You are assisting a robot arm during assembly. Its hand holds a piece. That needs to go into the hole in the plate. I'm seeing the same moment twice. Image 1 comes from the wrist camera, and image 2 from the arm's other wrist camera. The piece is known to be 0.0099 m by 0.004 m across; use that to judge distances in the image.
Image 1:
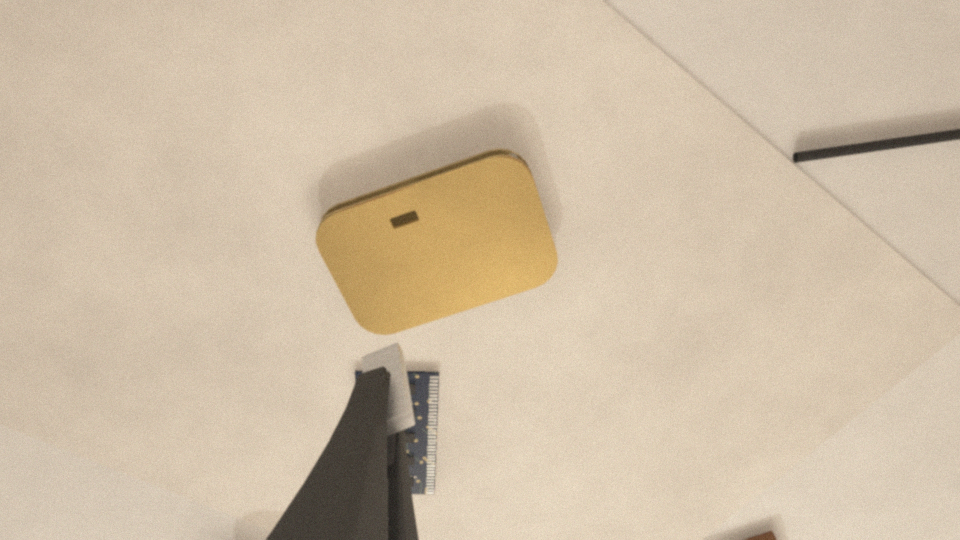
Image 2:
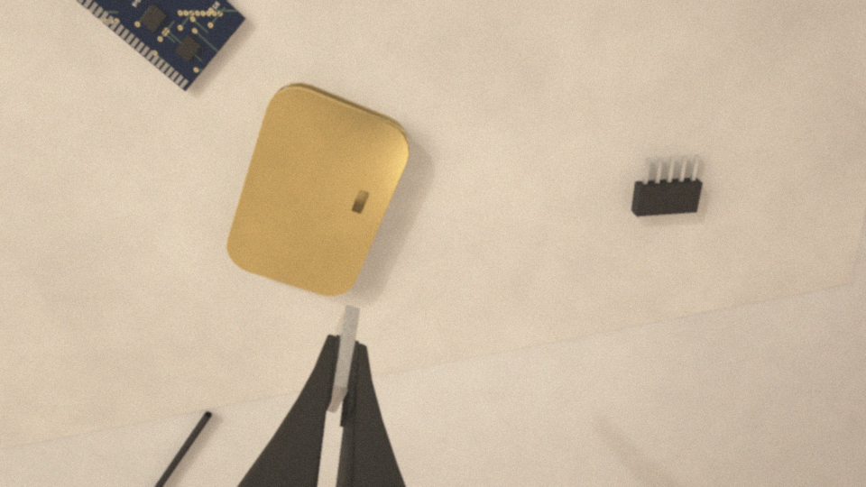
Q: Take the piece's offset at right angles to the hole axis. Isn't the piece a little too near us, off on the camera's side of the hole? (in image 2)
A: Yes
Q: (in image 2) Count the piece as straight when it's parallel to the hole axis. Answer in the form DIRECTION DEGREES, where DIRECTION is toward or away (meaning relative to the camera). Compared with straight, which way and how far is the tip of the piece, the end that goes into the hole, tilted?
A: toward 8
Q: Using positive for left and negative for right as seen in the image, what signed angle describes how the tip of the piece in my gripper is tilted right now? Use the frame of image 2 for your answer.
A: -2°
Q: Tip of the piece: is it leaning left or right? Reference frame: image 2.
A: Right.
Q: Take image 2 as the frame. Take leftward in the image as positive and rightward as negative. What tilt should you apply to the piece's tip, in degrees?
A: 2°
